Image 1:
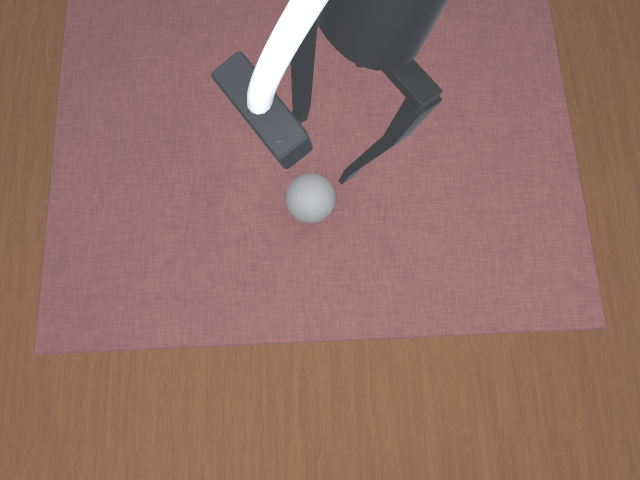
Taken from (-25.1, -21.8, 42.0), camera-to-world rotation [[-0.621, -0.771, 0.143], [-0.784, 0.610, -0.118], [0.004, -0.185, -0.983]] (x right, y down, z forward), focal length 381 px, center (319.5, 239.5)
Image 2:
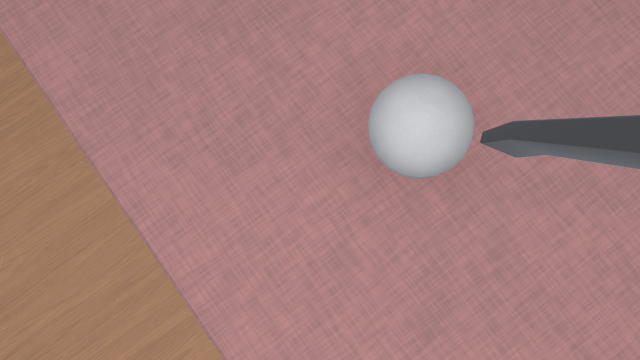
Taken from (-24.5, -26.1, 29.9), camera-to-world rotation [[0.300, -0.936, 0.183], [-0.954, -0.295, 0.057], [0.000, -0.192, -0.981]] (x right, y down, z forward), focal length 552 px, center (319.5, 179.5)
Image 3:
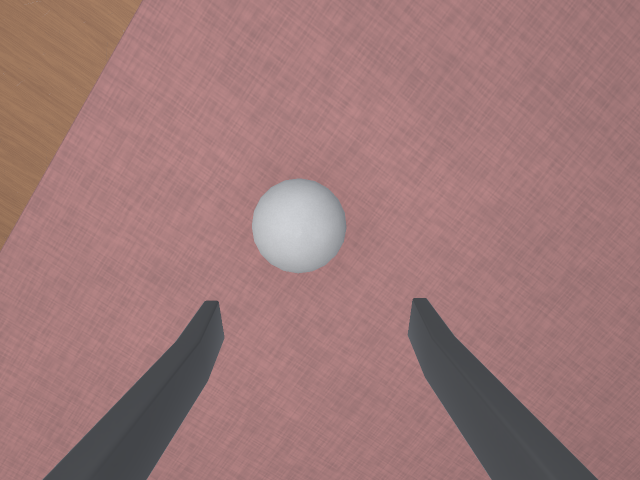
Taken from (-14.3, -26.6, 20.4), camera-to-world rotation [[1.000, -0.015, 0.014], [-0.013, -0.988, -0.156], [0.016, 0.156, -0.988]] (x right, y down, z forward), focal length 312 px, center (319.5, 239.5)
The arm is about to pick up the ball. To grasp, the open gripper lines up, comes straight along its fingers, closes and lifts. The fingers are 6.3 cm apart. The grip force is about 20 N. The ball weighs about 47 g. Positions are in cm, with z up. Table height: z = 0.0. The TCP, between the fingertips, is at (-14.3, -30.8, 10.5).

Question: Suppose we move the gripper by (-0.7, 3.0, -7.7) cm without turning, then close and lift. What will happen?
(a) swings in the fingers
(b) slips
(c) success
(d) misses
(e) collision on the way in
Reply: c
